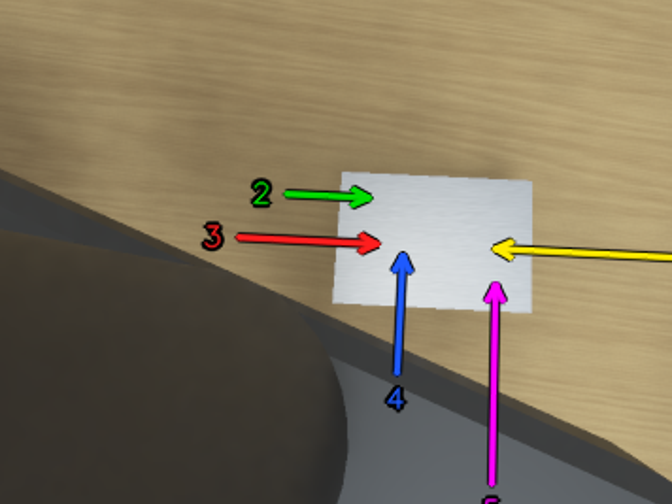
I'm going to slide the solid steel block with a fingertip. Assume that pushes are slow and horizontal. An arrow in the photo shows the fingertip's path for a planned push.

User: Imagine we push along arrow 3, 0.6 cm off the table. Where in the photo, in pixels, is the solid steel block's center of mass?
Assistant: (432, 244)

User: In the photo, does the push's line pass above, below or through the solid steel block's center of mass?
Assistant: Through it

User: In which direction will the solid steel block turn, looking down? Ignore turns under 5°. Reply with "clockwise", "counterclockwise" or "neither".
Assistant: neither
